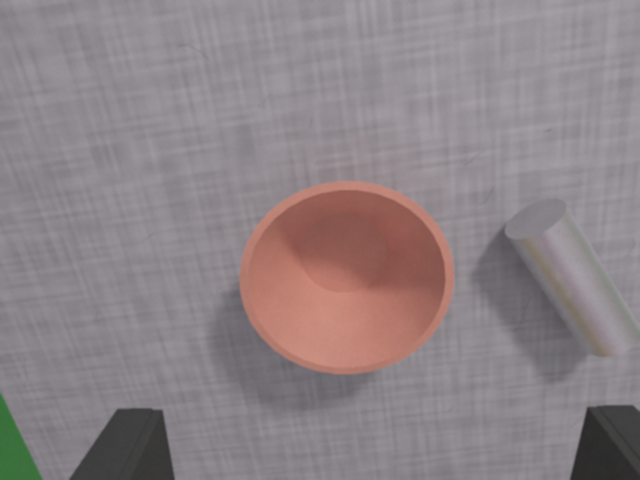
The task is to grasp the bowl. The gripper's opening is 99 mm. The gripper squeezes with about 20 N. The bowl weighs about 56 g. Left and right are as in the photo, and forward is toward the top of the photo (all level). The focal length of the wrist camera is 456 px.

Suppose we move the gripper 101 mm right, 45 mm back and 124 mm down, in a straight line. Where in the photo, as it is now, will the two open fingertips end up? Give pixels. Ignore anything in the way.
(442, 331) and (631, 330)

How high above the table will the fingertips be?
2 mm

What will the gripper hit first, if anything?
The bowl
